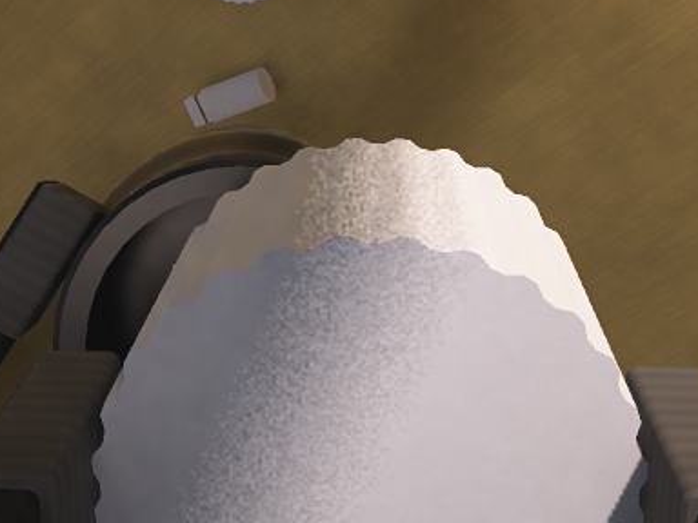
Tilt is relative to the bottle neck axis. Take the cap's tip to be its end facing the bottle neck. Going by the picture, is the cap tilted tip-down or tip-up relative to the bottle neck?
tip-up
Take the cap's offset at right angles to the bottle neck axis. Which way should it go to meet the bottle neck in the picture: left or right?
Left
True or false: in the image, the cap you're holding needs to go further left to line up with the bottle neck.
True
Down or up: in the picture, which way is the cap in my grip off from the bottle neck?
up
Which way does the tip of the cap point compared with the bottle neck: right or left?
Right
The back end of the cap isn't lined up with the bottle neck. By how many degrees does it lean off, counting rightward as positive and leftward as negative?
-8°
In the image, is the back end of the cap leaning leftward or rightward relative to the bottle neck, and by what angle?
Leftward, 8°
